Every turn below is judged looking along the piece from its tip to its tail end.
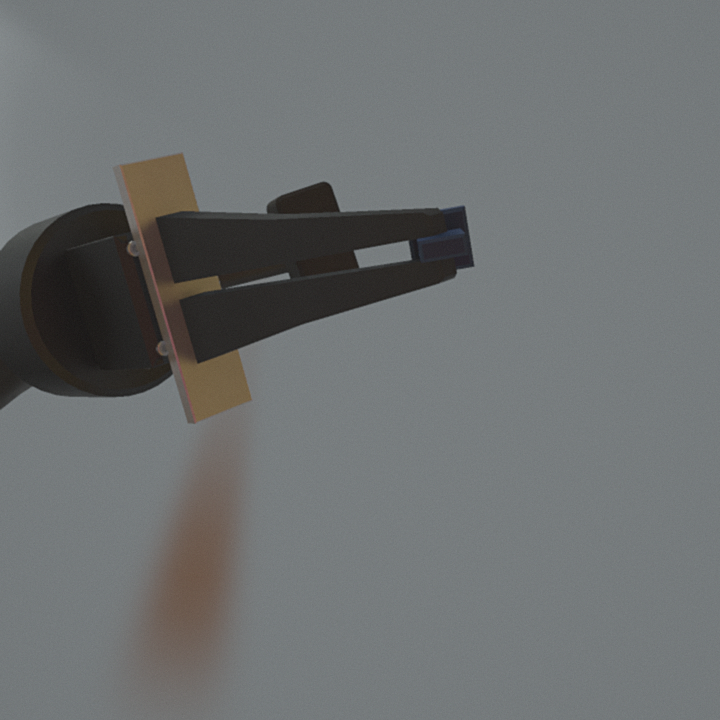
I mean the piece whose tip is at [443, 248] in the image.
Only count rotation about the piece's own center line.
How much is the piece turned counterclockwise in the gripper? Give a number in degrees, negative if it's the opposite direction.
-4.2
